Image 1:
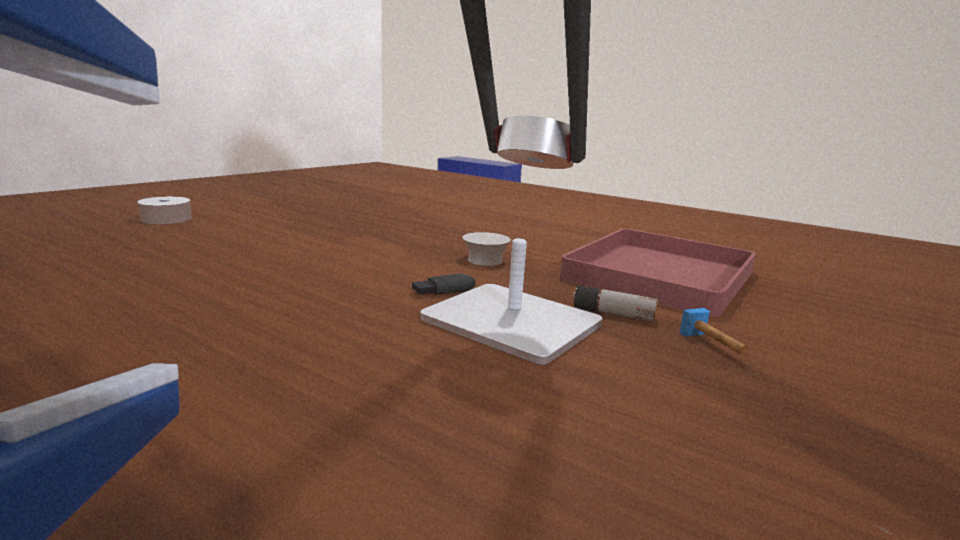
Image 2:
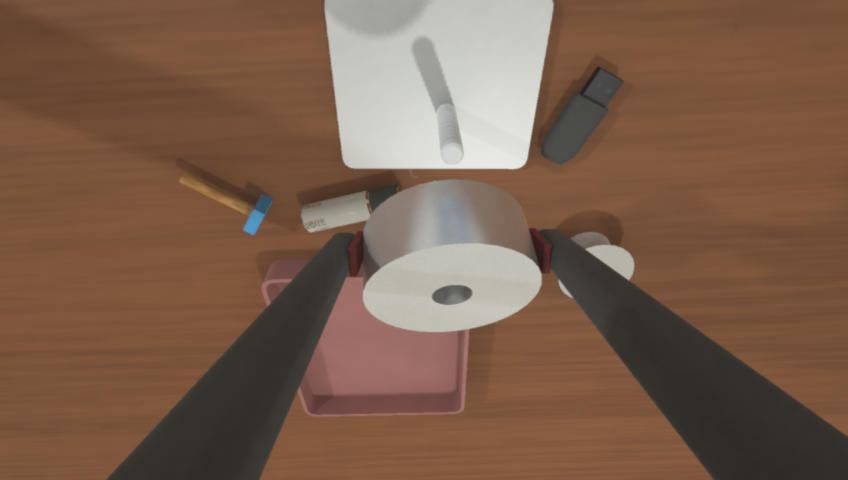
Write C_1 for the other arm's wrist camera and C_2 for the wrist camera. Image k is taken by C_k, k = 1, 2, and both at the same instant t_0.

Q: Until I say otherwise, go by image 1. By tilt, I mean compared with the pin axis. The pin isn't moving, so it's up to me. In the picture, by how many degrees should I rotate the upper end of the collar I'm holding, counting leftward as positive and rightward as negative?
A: 5°
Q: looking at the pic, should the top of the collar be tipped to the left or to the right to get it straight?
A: left
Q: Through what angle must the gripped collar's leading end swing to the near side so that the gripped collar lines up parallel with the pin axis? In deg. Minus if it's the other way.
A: -17
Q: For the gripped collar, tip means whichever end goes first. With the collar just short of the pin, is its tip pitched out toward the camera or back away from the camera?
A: Out toward the camera
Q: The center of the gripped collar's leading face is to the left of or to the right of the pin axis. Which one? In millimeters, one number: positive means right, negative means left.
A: 5.1
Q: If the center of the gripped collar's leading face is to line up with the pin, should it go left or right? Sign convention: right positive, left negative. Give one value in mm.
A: -5.1
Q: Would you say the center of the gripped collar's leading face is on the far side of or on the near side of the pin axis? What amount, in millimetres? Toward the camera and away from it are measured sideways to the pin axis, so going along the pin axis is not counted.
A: near side, 1.6 mm
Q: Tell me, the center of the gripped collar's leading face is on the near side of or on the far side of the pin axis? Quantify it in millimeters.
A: near side, 1.6 mm
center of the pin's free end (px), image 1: (519, 240)
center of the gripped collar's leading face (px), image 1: (535, 159)
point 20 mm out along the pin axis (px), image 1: (522, 206)
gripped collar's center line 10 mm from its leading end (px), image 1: (538, 142)
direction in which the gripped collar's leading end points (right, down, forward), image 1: [-0.17, 0.98, 0.02]
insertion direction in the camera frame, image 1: [-0.05, 0.95, 0.31]
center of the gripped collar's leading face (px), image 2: (444, 235)
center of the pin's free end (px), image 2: (452, 155)
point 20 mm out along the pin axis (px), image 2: (456, 182)
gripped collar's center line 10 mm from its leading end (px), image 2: (448, 267)
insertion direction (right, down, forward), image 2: [0.00, -0.61, 0.79]
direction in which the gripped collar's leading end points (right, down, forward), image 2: [-0.07, -0.81, 0.58]
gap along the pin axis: 46.8 mm
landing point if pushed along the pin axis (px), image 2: (437, 158)
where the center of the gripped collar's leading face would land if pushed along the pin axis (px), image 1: (528, 241)
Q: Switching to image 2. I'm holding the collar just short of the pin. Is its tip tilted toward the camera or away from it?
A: Toward the camera.
